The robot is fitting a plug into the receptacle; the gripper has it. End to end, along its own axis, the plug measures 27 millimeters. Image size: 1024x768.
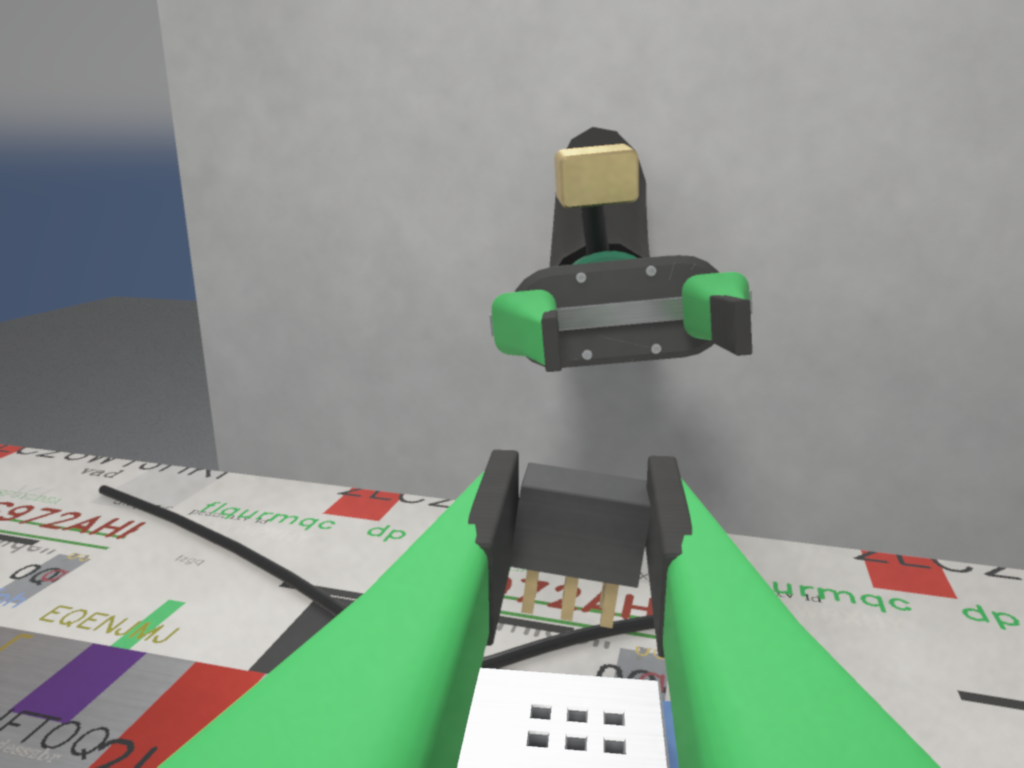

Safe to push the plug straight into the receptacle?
No. Tilt the plug's upper end 7° to the left and 8° toward the viewer, pivoting on its leading end. Move the plug 2.6 mm to the right and 2.8 mm toward the viewer. Then guide it straight in.
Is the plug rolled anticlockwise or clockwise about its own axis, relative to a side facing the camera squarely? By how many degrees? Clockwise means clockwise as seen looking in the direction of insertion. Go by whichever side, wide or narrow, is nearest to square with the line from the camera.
anticlockwise, 2°
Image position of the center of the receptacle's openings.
x=576, y=728
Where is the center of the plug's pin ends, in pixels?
x=567, y=608
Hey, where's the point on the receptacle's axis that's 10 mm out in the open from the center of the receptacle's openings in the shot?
x=577, y=689
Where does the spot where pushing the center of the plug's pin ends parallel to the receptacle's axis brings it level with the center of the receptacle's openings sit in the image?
x=565, y=717
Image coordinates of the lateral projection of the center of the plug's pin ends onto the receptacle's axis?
x=579, y=617
